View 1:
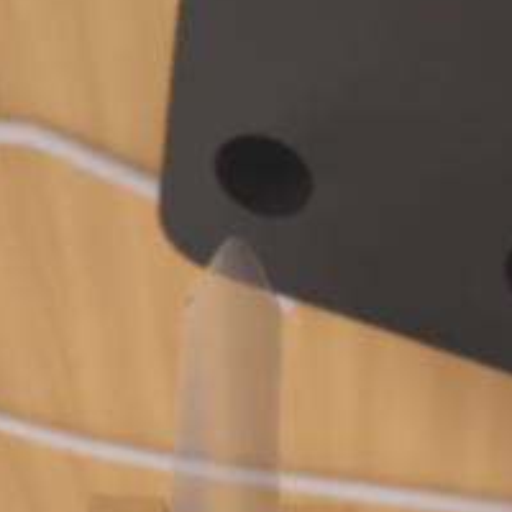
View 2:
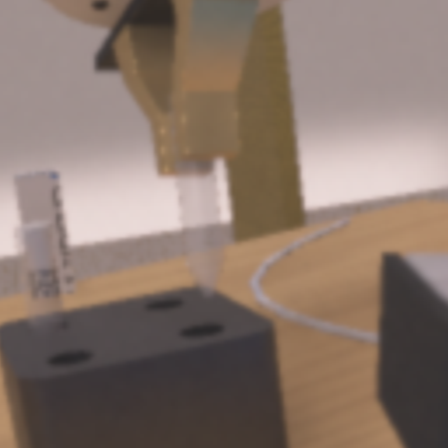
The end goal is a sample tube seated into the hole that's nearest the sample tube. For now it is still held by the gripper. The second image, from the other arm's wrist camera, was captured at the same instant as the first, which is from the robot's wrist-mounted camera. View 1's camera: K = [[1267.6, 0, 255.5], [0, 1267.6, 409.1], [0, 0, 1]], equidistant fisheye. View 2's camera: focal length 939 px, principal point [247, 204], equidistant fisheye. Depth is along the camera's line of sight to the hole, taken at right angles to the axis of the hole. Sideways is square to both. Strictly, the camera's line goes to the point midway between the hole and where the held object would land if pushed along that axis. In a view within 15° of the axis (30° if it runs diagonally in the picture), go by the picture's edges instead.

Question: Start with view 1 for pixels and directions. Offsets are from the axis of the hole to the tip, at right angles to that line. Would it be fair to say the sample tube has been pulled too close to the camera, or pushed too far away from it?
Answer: pushed
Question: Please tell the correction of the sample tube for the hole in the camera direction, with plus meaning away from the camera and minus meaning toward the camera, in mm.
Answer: -2.9 mm
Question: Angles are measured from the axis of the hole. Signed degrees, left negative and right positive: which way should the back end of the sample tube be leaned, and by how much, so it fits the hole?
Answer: -19°
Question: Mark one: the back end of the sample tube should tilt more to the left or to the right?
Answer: left
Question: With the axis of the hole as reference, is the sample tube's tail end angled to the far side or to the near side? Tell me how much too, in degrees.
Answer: 3 degrees to the far side
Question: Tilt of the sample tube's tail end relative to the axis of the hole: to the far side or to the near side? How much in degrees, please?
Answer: 3 degrees to the far side
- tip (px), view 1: [236, 243]
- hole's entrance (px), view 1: [263, 176]
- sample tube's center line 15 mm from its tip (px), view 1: [230, 363]
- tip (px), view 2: [209, 297]
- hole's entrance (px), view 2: [201, 330]
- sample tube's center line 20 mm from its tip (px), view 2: [200, 217]
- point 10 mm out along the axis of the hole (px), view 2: [196, 291]
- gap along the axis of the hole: 8.0 mm
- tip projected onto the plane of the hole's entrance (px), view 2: [213, 328]
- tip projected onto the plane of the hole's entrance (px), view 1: [260, 197]
